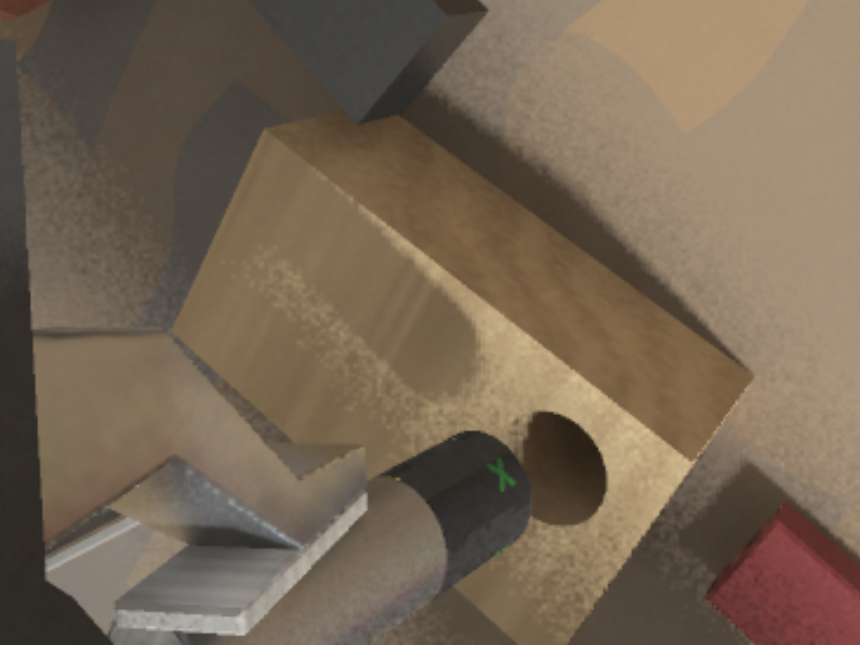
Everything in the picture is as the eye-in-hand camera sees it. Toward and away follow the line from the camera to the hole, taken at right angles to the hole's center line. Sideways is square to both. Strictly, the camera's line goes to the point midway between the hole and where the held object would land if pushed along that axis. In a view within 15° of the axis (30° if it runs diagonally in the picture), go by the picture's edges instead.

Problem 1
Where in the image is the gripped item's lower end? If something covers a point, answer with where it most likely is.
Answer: [484, 487]
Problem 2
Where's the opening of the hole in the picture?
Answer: [551, 468]
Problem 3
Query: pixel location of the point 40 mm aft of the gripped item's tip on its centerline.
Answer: [240, 635]
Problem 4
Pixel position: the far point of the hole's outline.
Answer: [515, 502]
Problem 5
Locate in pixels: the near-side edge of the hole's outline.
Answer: [587, 433]
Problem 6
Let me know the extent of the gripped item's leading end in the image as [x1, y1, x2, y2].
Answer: [437, 429, 533, 546]
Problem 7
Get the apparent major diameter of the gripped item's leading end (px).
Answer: 122 px
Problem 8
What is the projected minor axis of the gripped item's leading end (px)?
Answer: 89 px
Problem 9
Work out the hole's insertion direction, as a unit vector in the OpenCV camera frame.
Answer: [0.46, -0.11, 0.88]
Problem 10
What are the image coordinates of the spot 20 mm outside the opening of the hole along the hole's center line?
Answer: [481, 539]
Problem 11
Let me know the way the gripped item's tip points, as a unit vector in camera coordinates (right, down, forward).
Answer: [0.57, -0.05, 0.82]
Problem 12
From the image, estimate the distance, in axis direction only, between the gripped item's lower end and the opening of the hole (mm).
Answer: 12.5 mm
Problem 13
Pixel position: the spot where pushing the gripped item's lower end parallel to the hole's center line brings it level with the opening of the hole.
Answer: [527, 447]
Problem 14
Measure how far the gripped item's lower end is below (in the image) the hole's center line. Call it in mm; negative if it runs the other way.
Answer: -4.0
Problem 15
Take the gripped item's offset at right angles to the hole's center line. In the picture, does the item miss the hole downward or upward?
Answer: It misses upward in the picture.
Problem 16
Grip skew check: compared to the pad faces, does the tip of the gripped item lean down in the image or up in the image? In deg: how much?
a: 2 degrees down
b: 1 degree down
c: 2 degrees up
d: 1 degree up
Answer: c
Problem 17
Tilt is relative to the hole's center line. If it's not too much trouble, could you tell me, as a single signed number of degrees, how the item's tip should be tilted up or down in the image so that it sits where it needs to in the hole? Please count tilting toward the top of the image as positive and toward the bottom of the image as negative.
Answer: +8°
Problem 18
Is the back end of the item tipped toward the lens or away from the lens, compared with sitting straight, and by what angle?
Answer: Away from the lens, 3°
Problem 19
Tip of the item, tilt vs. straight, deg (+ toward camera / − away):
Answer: 3°
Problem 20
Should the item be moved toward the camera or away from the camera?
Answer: toward the camera
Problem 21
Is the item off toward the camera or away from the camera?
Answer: away from the camera
